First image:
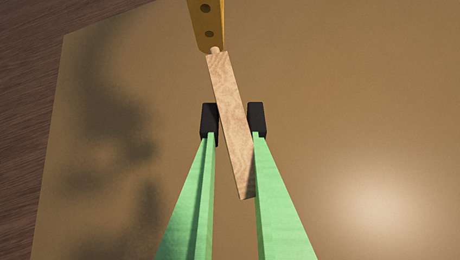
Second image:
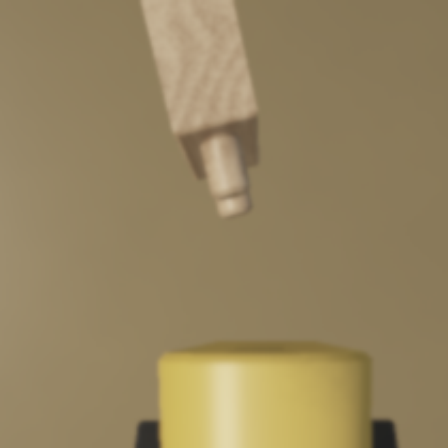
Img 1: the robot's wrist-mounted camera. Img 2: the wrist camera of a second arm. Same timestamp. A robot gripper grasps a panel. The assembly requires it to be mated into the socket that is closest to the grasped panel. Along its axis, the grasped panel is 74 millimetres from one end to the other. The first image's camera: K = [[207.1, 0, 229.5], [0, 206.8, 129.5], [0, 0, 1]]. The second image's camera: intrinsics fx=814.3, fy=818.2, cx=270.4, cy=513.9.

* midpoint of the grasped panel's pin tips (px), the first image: [215, 59]
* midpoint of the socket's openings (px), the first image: [207, 22]
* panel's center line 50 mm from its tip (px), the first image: [237, 145]
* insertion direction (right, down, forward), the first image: [-0.01, -0.96, 0.30]
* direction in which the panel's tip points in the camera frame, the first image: [-0.24, -0.93, 0.29]
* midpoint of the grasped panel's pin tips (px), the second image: [234, 206]
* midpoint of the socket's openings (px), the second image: [263, 342]
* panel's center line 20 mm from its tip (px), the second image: [199, 54]
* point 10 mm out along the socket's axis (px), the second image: [263, 267]
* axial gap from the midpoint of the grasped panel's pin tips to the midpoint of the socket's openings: 18.8 mm
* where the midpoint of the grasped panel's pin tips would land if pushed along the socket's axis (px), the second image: [236, 342]
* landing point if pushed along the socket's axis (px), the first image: [215, 32]
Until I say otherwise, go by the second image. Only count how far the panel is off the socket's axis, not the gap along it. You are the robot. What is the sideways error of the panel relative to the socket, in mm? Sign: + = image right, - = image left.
-3.8 mm
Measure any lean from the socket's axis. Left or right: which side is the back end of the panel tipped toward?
Left
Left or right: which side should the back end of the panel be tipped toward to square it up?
Right
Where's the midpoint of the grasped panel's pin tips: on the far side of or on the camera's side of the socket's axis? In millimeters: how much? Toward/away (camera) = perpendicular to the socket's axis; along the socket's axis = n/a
far side, 7.5 mm
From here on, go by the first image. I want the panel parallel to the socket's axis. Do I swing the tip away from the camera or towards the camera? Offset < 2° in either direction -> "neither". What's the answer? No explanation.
neither
